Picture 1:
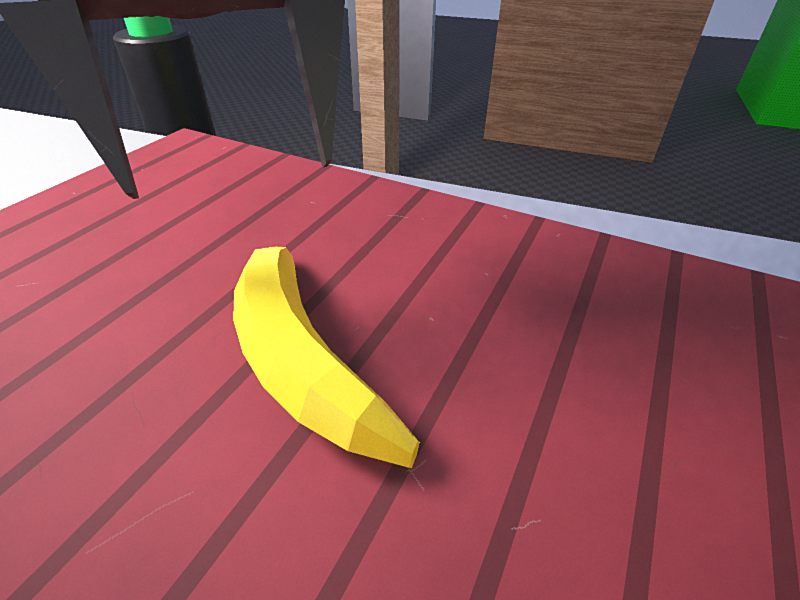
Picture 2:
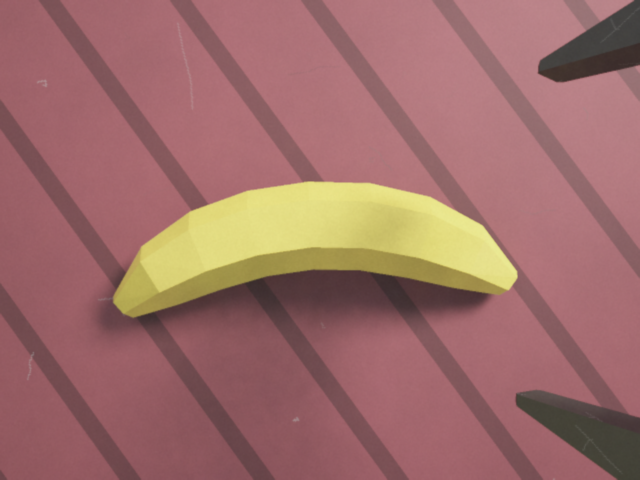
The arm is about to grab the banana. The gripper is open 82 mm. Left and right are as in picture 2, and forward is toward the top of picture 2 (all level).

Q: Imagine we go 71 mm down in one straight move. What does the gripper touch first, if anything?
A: The table
